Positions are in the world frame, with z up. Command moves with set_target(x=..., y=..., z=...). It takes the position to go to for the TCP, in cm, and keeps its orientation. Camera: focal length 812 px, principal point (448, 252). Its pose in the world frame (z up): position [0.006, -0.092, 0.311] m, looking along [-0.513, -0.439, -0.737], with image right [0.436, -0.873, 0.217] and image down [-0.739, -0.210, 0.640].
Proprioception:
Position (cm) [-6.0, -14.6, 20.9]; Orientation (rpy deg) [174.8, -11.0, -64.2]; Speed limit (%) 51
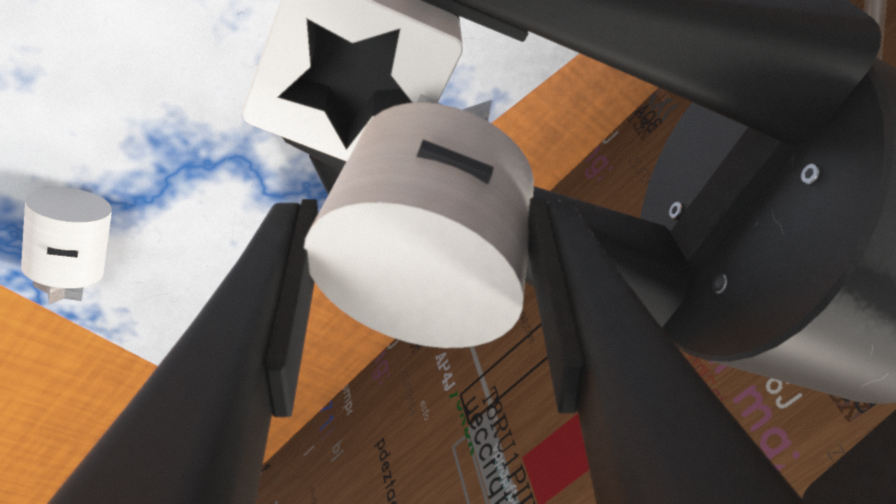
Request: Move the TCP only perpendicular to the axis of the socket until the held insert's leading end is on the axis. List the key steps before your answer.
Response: Now at [-6.0, -14.6, 20.9]
Move by [0.1, 2.2, -0.5]
x: -6.0 + 0.1 = -5.9
y: -14.6 + 2.2 = -12.4
z: 20.9 - 0.5 = 20.4
So: set_target(x=-5.9, y=-12.4, z=20.4)
